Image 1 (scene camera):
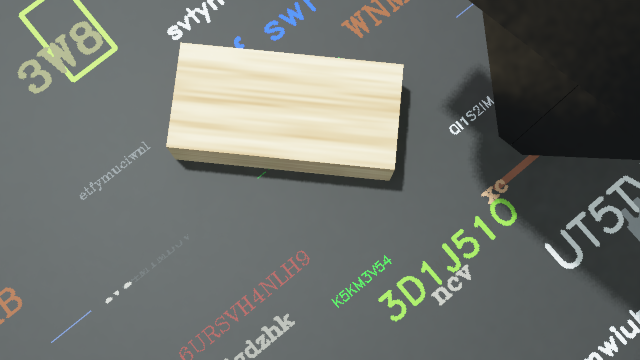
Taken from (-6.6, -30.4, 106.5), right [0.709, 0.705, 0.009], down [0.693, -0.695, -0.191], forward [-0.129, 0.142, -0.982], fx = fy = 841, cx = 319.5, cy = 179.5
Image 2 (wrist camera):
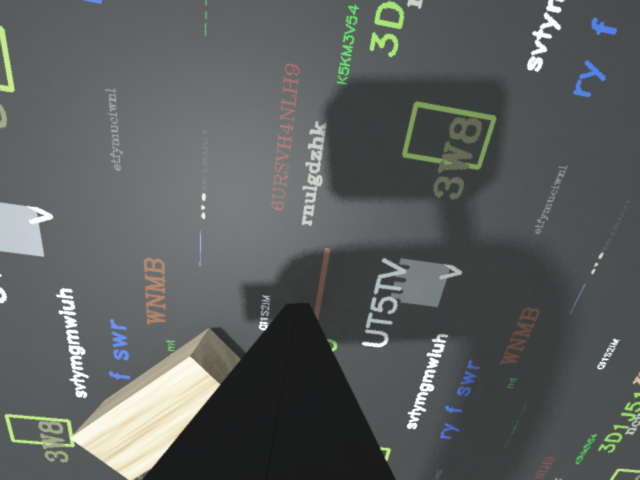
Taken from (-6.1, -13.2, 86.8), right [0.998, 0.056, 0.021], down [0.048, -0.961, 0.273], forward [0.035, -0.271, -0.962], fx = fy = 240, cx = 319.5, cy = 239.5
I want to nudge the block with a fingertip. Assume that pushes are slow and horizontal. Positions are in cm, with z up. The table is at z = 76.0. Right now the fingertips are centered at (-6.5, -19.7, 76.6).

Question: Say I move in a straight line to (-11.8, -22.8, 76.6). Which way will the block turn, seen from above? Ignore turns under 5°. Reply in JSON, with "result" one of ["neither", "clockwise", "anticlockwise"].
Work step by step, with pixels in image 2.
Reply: The push goes from (298, 312) to (194, 360).
In image 2, it goes mostly left.
The center of mass is at (169, 404). Projected to the push's height, it's at (174, 397).
The push's line passes above the center of mass.
Pushing left, above the center of mass, turns it counterclockwise.
Answer: {"result": "anticlockwise"}
